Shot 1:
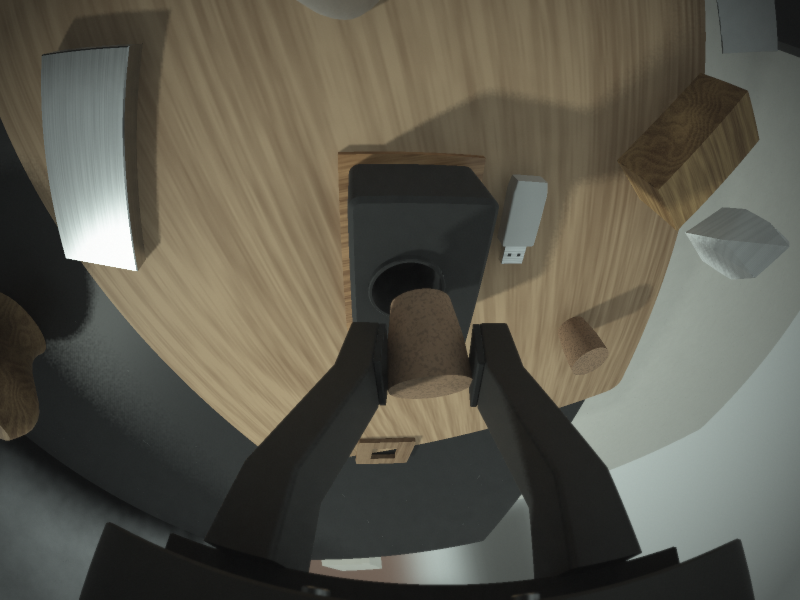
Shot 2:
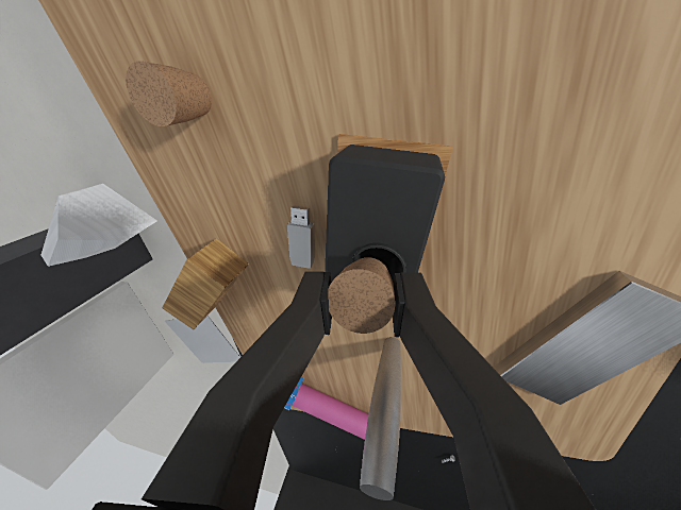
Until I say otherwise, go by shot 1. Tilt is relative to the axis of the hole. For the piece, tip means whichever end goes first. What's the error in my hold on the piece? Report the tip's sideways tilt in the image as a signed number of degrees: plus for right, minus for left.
5°
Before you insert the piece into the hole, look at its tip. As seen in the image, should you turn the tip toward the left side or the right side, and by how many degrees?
The left side, 5 degrees
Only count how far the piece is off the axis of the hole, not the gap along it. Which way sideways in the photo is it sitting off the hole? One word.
right
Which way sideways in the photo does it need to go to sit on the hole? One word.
left
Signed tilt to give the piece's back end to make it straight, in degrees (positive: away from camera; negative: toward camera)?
-18°
